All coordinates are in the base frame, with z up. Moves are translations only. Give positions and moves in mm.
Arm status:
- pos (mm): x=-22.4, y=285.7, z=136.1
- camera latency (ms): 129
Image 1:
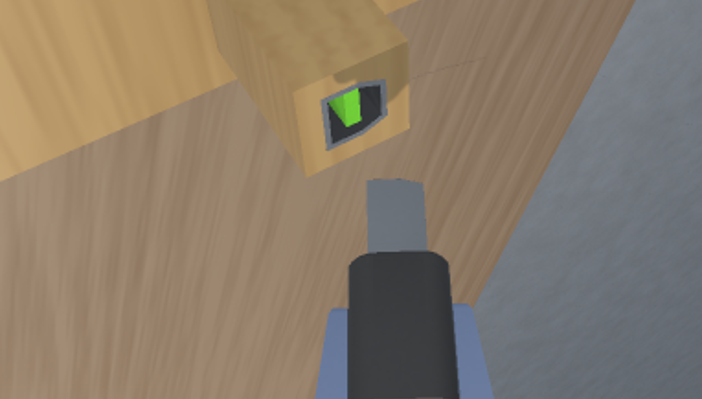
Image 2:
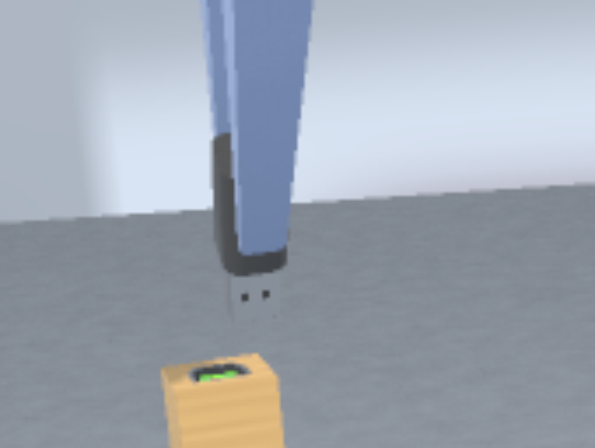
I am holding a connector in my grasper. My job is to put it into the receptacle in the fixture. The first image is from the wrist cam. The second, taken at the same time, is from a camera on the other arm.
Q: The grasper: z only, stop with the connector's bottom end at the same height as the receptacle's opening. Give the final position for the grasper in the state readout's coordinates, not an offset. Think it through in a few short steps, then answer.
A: Now at x=-22.4, y=285.7, z=136.1
Move by x=0.0, y=0.0, z=-10.3
x: -22.4 + 0.0 = -22.4
y: 285.7 + 0.0 = 285.7
z: 136.1 - 10.3 = 125.8
So: x=-22.4, y=285.7, z=125.8
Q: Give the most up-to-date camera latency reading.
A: 129 ms
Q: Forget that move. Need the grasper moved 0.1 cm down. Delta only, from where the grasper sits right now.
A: x=0.0, y=0.0, z=-1.0
